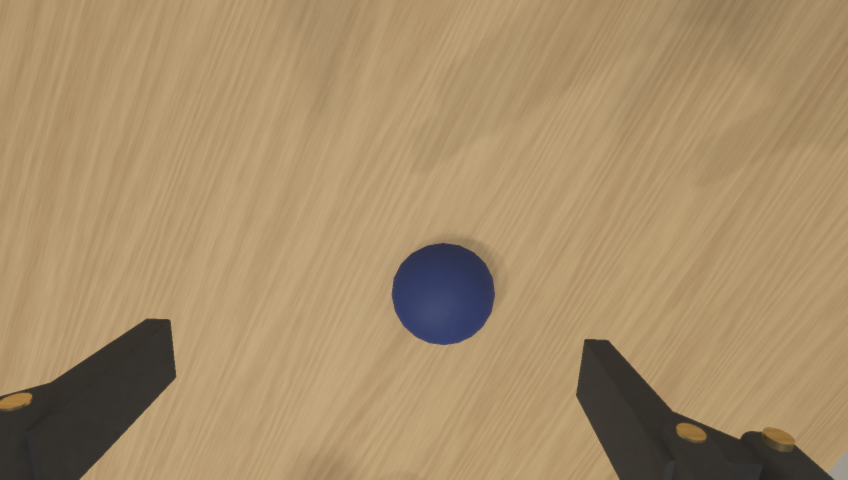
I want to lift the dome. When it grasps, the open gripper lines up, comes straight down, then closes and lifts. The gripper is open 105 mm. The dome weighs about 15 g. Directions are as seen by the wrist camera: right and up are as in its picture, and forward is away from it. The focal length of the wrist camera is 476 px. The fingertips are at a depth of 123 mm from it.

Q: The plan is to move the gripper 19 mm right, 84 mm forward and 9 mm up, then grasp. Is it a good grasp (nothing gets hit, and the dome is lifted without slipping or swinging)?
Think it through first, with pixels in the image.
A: Open fingertips: (319, 284) and (560, 295)
Their height above the table: 5 mm
Way in: clear.
The fingers overlap it by 18 mm from their tips.
Width at the pads: 44 mm
Once gripped, the pads press on it about 15° from head-on.
Weight: about 15 g
Center of mass: (443, 300), 3 mm horizontally from the middle of where it's gripped
The pads can hold that.
Answer: Yes

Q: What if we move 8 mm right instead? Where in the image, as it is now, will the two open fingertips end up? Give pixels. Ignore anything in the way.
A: (203, 349) and (609, 368)

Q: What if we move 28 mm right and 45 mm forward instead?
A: (320, 319) and (616, 333)
